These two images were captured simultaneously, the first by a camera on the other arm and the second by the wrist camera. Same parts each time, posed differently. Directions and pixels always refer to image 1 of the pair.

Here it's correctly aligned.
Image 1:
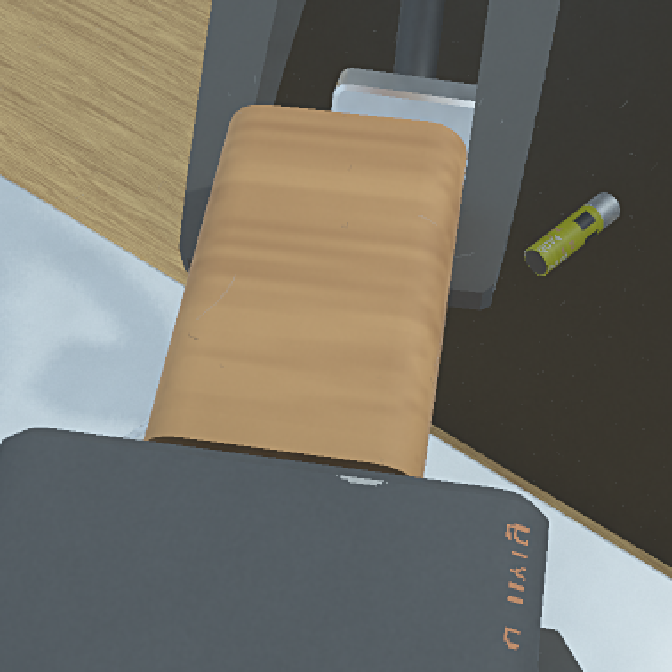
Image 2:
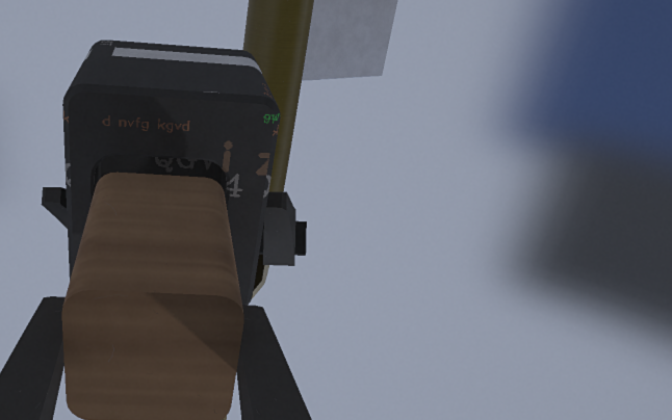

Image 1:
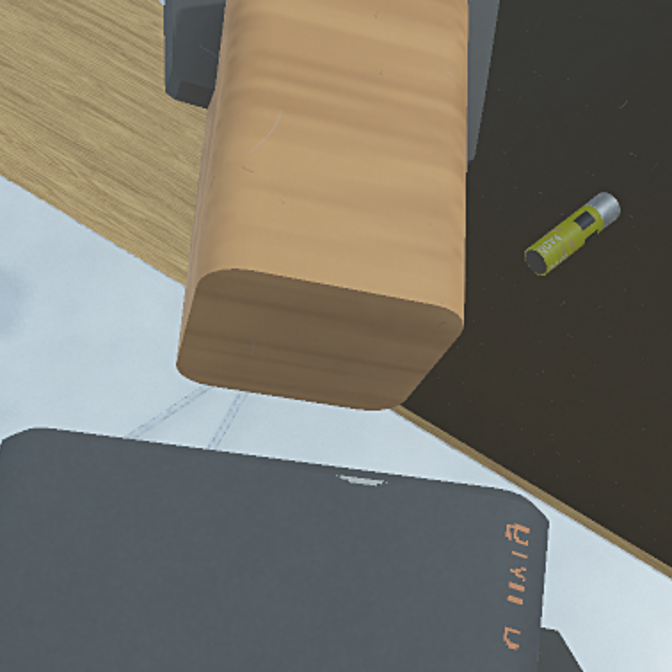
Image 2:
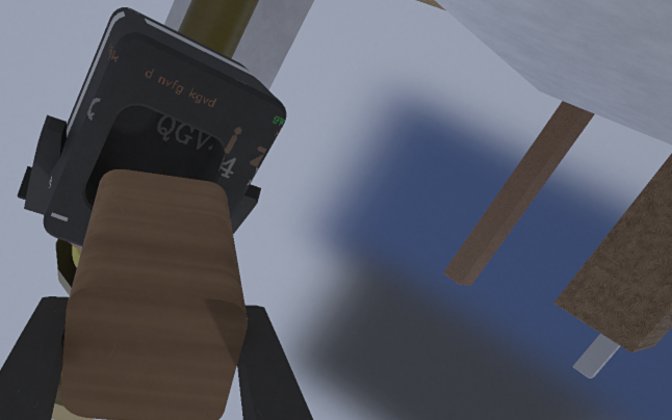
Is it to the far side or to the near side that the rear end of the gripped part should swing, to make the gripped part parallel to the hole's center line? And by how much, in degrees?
3.7 degrees to the far side
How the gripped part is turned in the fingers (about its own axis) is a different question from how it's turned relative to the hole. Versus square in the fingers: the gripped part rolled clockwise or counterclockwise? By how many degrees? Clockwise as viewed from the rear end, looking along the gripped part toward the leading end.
5.1 degrees clockwise
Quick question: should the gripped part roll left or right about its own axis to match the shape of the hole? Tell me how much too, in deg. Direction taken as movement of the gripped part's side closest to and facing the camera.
17.4 degrees left
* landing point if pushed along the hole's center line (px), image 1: (271, 547)
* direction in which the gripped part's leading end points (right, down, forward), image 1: [-0.05, 0.94, -0.34]

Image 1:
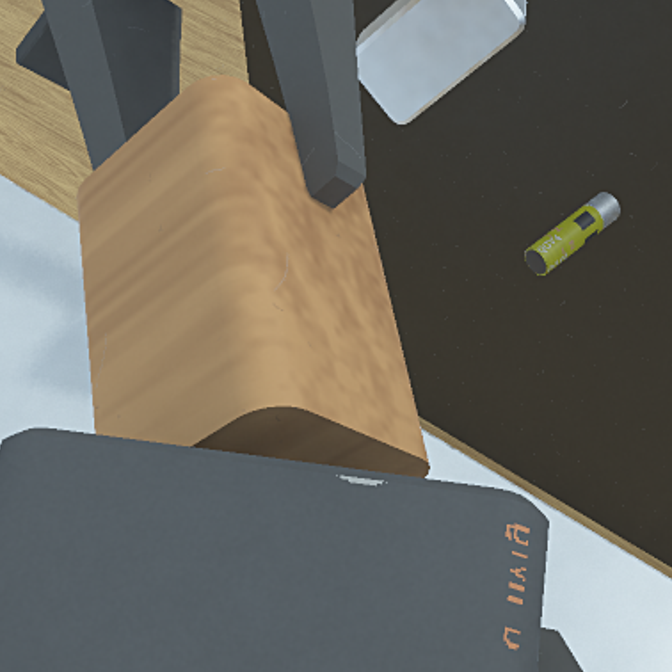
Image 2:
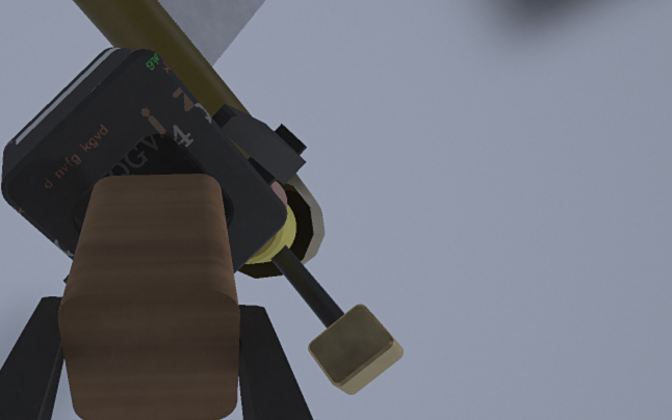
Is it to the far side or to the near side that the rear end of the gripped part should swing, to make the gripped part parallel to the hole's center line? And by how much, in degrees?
4.1 degrees to the near side
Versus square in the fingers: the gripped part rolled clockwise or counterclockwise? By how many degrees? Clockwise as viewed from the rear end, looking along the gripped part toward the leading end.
5.2 degrees counterclockwise
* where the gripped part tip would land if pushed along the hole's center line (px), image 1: (255, 557)
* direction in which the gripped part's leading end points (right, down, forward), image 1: [0.17, 0.89, -0.43]

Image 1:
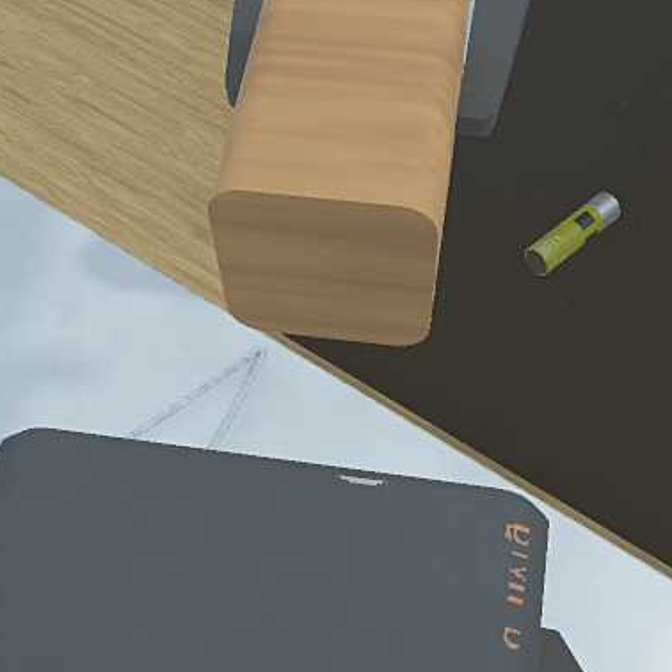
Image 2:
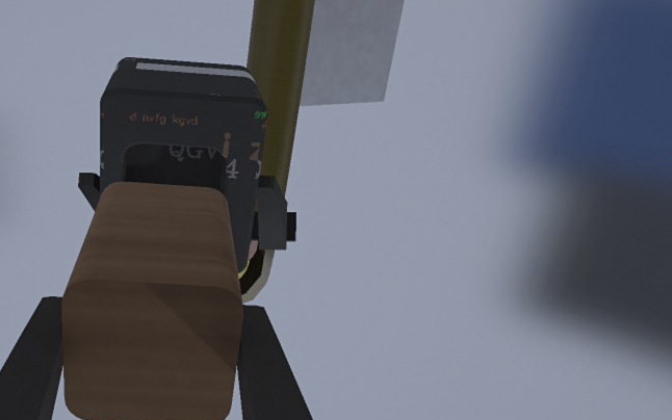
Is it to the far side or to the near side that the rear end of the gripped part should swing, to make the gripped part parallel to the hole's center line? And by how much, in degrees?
2.6 degrees to the near side
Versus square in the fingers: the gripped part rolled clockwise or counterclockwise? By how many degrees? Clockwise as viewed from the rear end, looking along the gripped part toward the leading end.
0.1 degrees clockwise
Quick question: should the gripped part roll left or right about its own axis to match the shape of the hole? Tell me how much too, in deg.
0.0 degrees
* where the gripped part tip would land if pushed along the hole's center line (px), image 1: (263, 579)
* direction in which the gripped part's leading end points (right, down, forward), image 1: [-0.14, 0.88, -0.45]

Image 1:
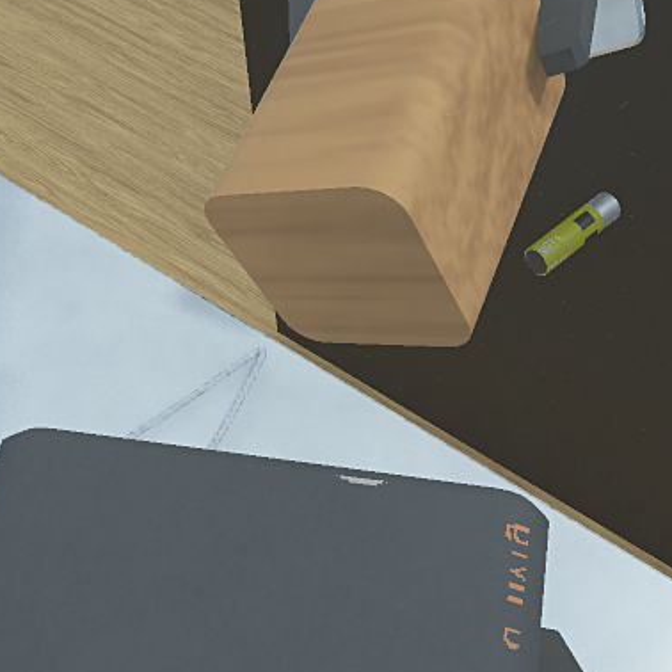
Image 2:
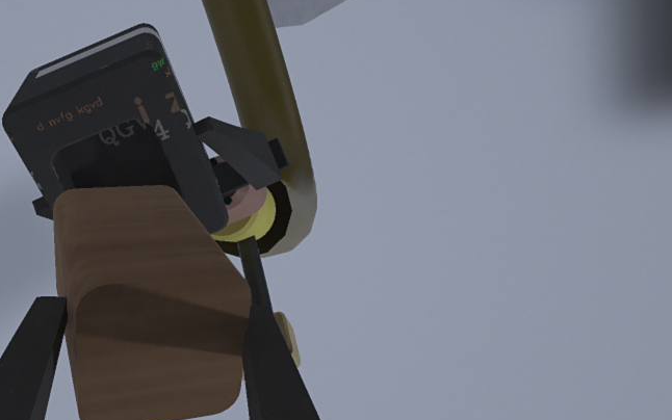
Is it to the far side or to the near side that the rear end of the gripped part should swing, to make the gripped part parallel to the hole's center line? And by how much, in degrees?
2.2 degrees to the far side
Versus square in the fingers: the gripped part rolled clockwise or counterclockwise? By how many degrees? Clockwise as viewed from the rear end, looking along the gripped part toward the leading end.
0.9 degrees counterclockwise
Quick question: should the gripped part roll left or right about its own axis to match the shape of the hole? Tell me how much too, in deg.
25.5 degrees right
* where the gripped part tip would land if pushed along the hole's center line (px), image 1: (281, 565)
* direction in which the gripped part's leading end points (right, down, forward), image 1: [-0.35, 0.86, -0.37]

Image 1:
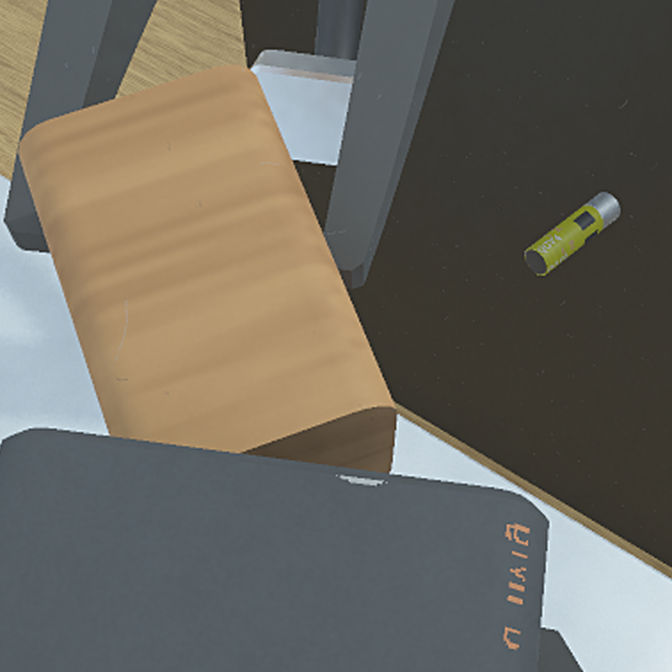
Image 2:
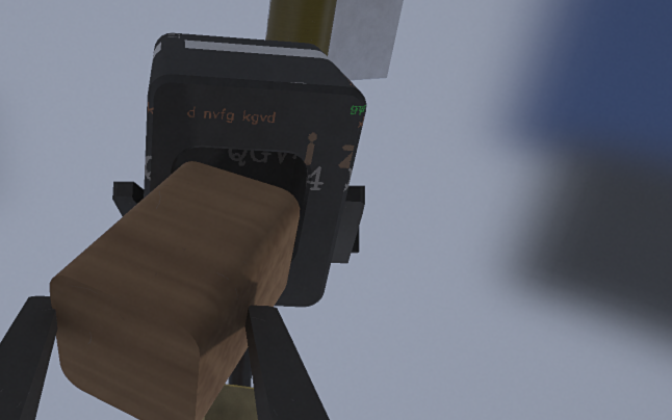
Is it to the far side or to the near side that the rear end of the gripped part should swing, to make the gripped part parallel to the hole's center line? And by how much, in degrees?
2.9 degrees to the far side
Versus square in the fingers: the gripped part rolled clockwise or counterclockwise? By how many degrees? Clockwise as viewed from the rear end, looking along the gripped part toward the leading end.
2.2 degrees counterclockwise
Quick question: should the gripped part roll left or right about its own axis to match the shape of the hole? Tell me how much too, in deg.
0.0 degrees
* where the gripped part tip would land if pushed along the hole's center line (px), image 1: (259, 559)
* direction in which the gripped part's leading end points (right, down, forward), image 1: [0.35, 0.89, -0.28]
